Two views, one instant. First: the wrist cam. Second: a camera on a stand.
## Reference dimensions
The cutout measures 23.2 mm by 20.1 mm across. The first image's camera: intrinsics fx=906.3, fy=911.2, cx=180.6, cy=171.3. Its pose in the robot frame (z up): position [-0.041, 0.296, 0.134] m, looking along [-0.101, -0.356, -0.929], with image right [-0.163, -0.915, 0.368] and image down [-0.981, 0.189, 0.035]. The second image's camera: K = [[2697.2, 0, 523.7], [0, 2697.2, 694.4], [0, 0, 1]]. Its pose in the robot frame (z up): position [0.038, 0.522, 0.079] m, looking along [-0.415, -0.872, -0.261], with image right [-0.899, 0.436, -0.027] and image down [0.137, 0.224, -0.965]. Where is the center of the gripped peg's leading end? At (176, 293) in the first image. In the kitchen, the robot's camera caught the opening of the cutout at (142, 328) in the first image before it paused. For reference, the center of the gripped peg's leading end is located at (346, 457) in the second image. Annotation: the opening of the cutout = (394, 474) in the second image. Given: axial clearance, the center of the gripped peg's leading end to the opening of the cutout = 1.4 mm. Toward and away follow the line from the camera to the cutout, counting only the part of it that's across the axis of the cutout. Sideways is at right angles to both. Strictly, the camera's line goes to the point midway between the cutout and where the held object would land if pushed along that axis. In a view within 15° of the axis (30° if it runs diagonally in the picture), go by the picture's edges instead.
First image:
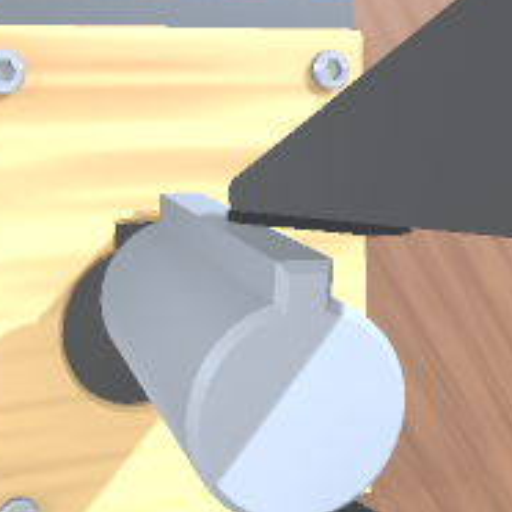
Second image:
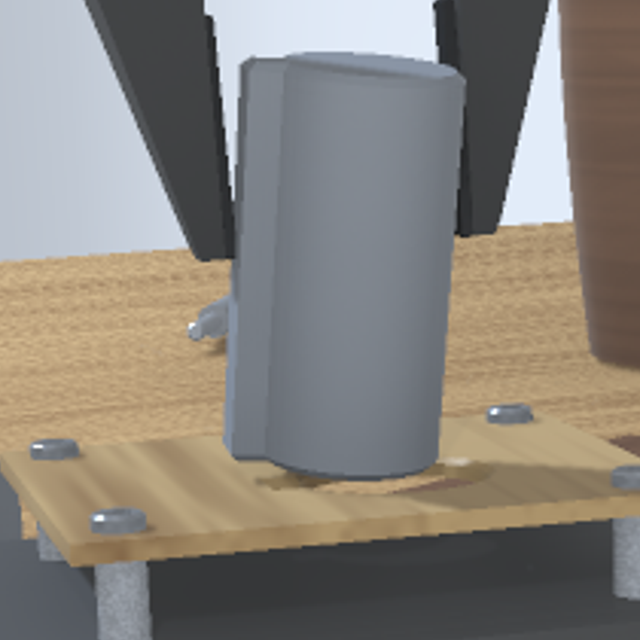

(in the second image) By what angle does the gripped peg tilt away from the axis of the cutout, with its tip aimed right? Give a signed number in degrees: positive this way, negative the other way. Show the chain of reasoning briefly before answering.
Tip at (346, 457)
30 mm back along its center line: (363, 174)
If it were straight, that would be at (333, 170)
The difference has a component of 30.0 px right
At about 9.74 px/mm, that's 30.0 / 9.74 = 3.1 mm
Its rear end leans asin(3.1 / 30) = 6° that way, so its tip points left
So: -6
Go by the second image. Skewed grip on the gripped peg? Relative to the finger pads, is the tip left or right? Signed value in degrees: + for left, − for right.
7
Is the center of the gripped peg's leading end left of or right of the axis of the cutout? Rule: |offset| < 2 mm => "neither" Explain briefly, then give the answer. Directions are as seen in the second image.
Tip at (346, 457), cutout at (394, 474)
Gap along the axis ≈ 1.4 mm
Pushed straight in, it lands at (347, 470)
Its miss has a component of 47.6 px left
Scale that way ≈ 9.46 px/mm
Offset = 47.6 / 9.46 = 5.0 mm
So: left
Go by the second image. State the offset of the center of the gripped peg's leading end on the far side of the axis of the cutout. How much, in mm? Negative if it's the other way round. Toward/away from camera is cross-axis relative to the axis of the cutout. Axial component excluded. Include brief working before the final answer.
The second image: tip at (346, 457), cutout at (394, 474)
The first image: tip at (176, 293), cutout at (142, 328)
Let g be the gap along the axis, d the offset away from the second image's camera, and s the offset to the right in the second image
s ≈ -5.0 mm
In the second image it looks 1.9 mm out along the axis: 0.98 g + 0.18 d = 1.9
In the first image it looks 1.6 mm out along the axis: 0.38 g + 0.87 d + 0.32 s = 1.6
Solving: g = 1.4 mm, d = 3.1 mm
So: 3.1
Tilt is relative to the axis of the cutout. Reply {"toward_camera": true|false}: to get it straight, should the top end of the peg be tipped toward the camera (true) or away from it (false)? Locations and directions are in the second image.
{"toward_camera": false}
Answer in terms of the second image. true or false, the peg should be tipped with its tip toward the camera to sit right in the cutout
true
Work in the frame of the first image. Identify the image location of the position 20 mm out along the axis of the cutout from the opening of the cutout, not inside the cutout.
(204, 365)
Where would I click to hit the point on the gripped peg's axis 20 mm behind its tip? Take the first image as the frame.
(224, 340)
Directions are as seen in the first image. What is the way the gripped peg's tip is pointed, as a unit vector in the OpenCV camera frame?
[-0.26, -0.12, 0.96]
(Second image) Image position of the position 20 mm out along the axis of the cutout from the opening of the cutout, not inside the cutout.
(387, 283)
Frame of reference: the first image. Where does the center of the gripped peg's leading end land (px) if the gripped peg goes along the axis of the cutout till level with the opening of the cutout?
(172, 292)
